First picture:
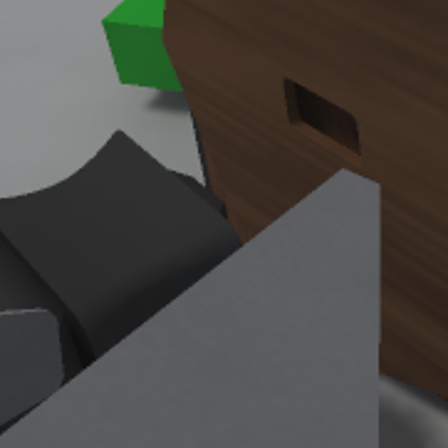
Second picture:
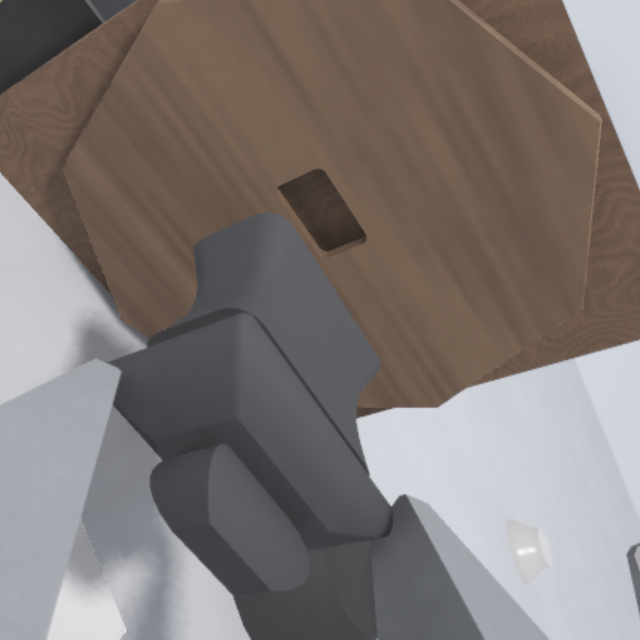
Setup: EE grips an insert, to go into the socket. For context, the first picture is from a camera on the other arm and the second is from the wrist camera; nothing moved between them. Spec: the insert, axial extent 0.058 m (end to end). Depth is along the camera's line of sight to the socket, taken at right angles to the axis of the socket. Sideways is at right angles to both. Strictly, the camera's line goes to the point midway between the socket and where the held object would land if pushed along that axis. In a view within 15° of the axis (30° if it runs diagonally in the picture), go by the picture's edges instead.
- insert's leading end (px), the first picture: x=210, y=201
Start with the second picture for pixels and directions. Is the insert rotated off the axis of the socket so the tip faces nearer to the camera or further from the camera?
further
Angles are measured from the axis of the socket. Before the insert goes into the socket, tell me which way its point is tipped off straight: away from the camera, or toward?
Away
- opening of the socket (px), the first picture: x=321, y=121
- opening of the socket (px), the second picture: x=321, y=215
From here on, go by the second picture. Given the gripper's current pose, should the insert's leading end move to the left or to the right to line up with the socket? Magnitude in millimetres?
right, 3 mm
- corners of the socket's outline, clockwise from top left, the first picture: x=281, y=74, x=356, y=116, x=362, y=170, x=289, y=125
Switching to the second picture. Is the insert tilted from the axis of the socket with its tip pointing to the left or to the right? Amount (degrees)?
right, 1.9°
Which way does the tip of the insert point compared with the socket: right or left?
Right
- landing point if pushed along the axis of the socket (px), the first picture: x=321, y=132
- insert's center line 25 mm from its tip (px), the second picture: x=270, y=382
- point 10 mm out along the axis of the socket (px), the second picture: x=317, y=241
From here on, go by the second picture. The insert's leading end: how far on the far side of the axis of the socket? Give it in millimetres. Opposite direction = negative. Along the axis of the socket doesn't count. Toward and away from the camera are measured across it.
1
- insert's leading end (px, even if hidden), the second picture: x=294, y=292
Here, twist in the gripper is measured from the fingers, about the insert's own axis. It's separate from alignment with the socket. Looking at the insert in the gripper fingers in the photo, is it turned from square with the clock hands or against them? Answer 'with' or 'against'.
with
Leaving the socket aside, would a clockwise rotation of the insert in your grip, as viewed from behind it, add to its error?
Yes
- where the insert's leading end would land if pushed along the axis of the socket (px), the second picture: x=309, y=218
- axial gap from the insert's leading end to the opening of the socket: 26 mm
